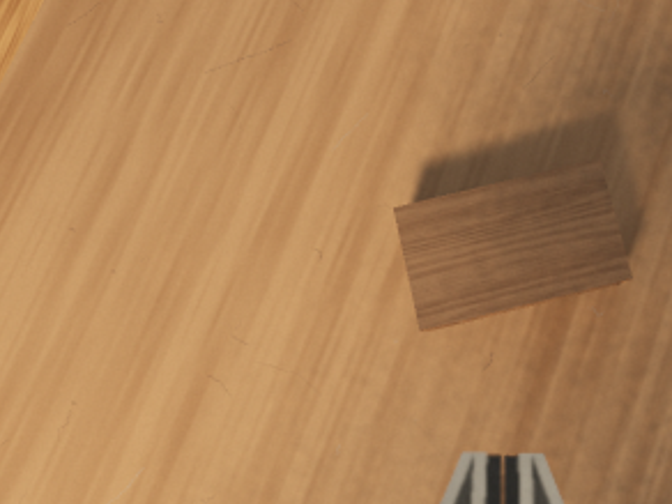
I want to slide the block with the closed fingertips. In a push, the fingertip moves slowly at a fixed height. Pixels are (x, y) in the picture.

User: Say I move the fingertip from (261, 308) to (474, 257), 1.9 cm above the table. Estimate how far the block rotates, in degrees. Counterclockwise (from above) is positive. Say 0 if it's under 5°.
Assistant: 0
